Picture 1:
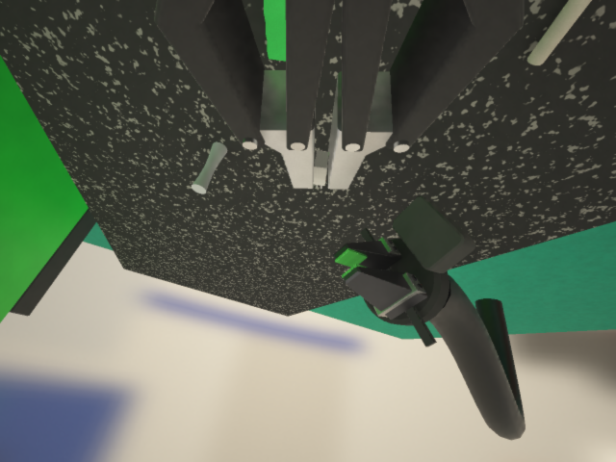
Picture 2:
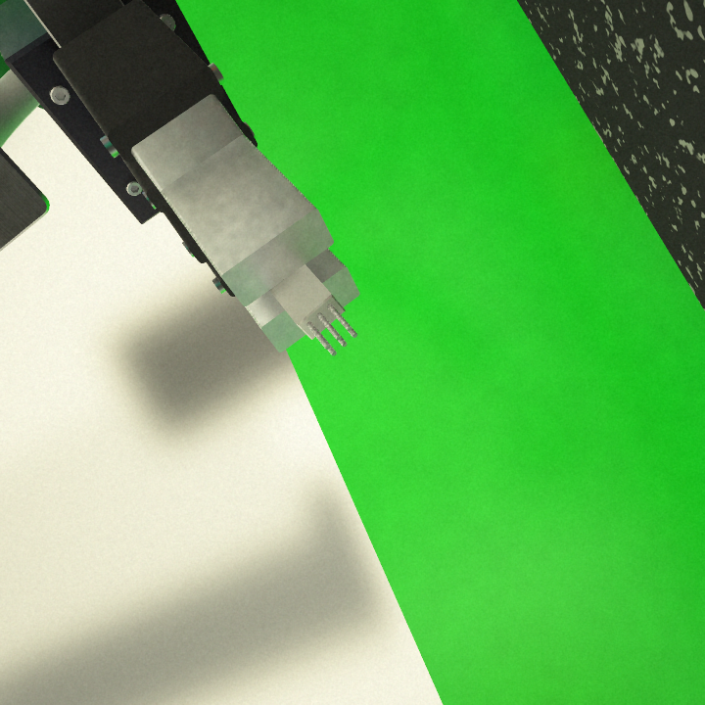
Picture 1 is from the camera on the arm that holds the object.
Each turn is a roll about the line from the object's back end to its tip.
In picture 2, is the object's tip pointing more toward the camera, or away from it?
Toward
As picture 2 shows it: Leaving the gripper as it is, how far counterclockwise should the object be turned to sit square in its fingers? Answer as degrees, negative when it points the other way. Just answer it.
-7
